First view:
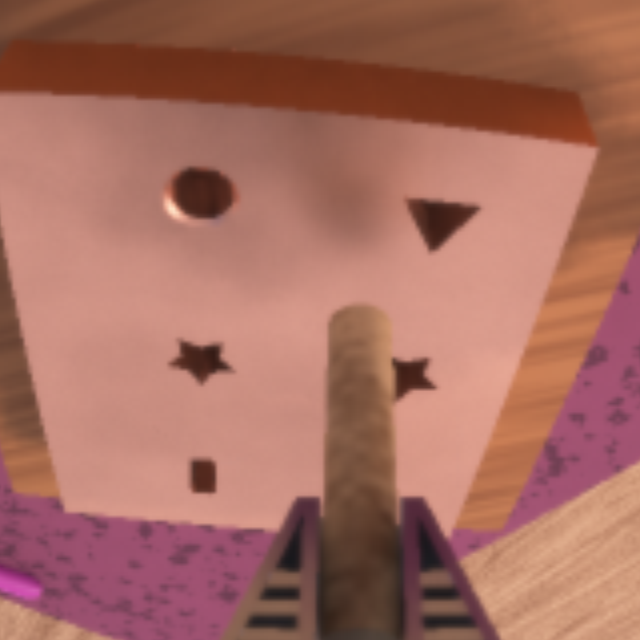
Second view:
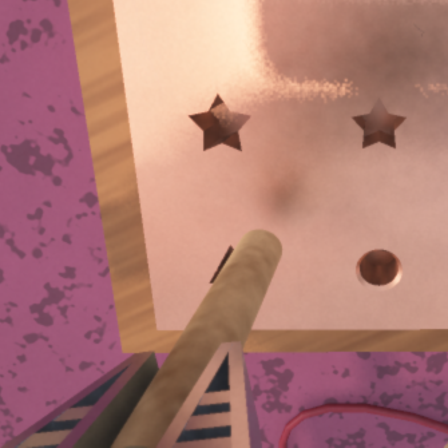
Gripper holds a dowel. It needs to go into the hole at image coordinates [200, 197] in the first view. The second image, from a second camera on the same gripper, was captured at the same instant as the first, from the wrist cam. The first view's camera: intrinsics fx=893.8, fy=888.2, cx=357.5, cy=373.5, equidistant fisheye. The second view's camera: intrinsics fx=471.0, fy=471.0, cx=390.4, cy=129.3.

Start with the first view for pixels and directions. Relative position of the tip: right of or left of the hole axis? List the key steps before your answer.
Tip at (359, 326), hole at (200, 197)
Gap along the axis ≈ 12.9 mm
Pushed straight in, it lands at (359, 272)
Its miss has a component of 165.7 px right
Scale that way ≈ 6.08 px/mm
Offset = 165.7 / 6.08 = 27.3 mm
Answer: right

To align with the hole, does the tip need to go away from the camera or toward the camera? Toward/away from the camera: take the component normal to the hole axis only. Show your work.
The first view: tip at (359, 326), hole at (200, 197)
The second view: tip at (260, 249), hole at (379, 270)
Let g be the gap along the axis, d the offset away from the first view's camera, and s the offset to the right in the first view
s ≈ 27.3 mm
In the first view it looks 14.8 mm out along the axis: 0.62 g + 0.77 d - 0.12 s = 14.8
In the second view it looks -4.3 mm out along the axis: 0.51 g - 0.86 d + 0.01 s = -4.3
Solving: g = 13.0 mm, d = 13.0 mm
Answer: toward

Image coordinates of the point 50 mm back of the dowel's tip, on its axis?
(360, 609)

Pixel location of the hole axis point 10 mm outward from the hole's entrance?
(192, 237)

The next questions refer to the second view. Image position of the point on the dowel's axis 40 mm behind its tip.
(191, 382)

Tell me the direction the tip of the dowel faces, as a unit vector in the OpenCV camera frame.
[-0.01, -0.25, 0.97]

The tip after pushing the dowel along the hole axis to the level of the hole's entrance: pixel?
(273, 224)
